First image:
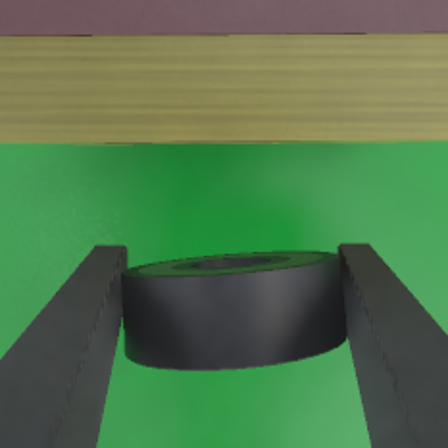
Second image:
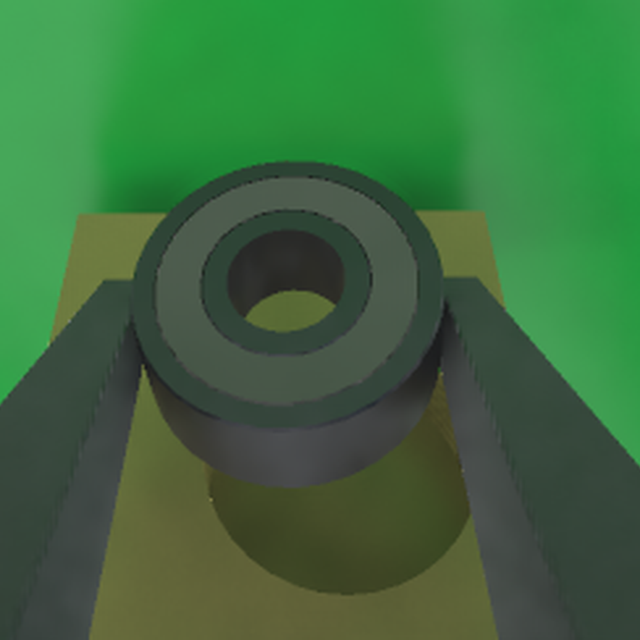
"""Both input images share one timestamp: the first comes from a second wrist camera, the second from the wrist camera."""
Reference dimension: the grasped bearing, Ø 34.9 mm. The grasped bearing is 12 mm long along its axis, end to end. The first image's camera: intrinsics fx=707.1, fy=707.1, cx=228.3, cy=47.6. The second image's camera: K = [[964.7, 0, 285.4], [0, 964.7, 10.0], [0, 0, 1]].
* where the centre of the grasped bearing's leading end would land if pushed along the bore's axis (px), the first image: (229, 142)
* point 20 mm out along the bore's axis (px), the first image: (192, 271)
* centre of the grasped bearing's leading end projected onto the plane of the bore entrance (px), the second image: (293, 427)

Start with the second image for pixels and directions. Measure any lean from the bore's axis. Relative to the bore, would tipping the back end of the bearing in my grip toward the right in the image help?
Yes

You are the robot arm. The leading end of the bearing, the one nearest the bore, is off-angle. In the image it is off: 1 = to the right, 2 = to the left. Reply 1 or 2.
1
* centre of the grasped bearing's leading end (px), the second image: (293, 338)
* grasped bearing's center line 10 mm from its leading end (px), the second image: (287, 289)
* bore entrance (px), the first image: (192, 142)
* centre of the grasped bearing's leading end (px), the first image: (230, 262)
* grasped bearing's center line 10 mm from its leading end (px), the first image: (235, 328)

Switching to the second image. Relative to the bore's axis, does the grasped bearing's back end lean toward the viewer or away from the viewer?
toward

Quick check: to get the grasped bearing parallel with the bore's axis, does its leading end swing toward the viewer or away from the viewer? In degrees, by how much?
toward, 4°
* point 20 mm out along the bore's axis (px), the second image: (345, 354)

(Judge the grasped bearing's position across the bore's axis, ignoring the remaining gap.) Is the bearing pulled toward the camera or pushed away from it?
pushed
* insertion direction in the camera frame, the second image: [0.01, 0.81, 0.59]
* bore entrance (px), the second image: (340, 447)
